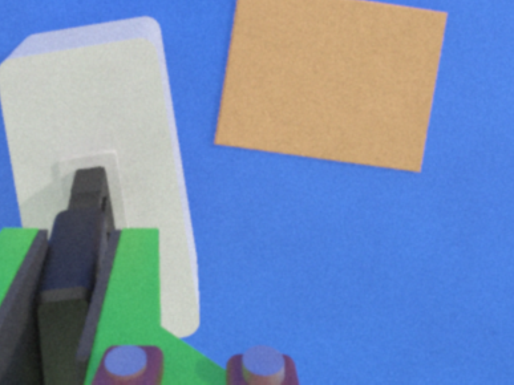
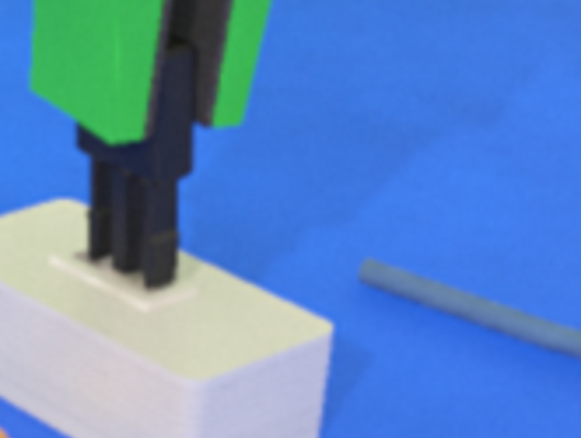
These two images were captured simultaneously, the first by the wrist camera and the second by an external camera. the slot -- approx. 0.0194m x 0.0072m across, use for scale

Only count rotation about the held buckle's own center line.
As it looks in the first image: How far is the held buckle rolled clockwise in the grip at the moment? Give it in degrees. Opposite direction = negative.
-4
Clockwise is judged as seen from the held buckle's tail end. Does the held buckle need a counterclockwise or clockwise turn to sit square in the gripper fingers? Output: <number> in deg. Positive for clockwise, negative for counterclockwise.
4
